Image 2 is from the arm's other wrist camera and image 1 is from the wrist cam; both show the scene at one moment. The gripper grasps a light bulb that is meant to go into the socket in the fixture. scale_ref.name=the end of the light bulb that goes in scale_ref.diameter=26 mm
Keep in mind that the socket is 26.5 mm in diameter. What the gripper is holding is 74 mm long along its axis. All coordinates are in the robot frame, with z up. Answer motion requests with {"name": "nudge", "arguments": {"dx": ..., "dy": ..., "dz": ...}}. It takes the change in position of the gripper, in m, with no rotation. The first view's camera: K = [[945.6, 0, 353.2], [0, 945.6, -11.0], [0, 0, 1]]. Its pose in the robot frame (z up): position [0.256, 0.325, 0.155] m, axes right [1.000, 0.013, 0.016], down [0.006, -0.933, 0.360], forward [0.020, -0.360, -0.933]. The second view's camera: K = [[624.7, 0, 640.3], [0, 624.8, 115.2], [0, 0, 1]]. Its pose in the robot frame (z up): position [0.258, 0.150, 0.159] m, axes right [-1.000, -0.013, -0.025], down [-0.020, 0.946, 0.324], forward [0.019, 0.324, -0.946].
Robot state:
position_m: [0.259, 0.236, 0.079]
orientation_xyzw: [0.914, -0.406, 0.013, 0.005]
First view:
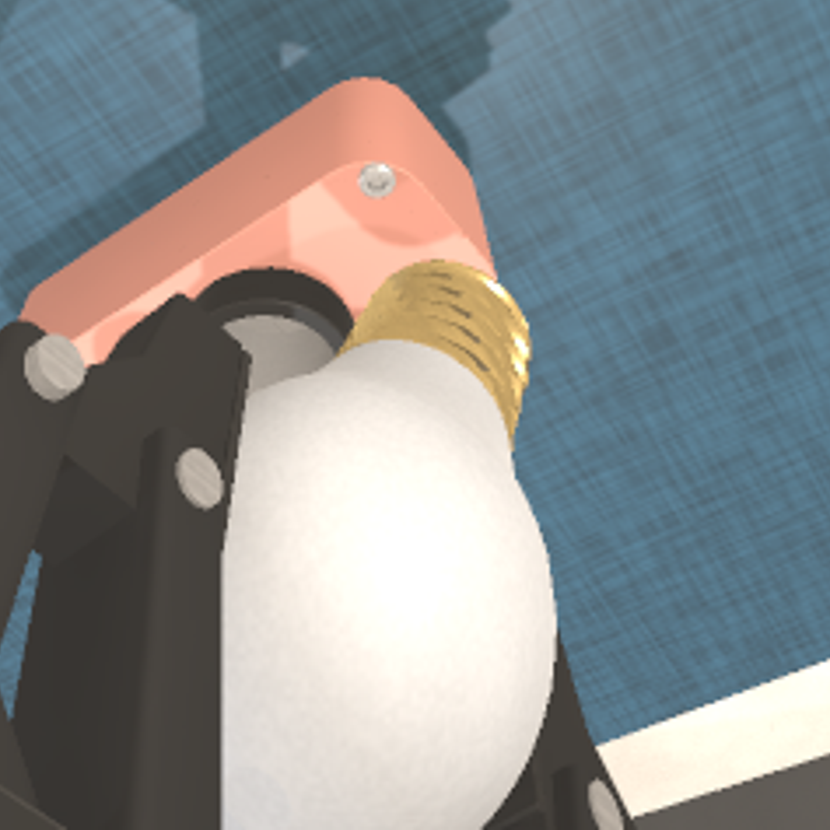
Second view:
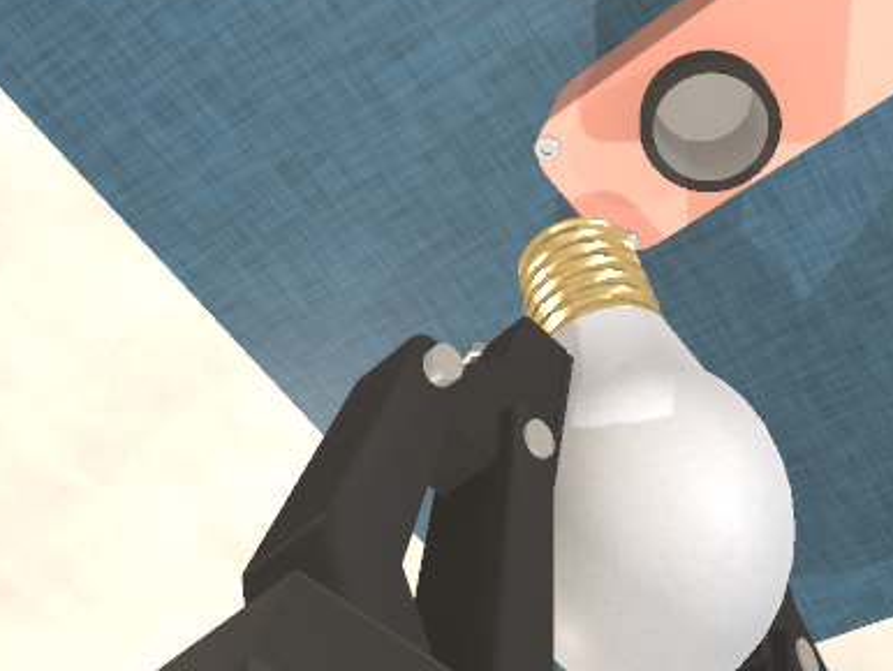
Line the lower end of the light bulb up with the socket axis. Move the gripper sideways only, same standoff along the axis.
{"name": "nudge", "arguments": {"dx": -0.029, "dy": -0.025, "dz": 0.000}}

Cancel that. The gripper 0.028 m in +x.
{"name": "nudge", "arguments": {"dx": 0.028, "dy": 0.000, "dz": 0.000}}
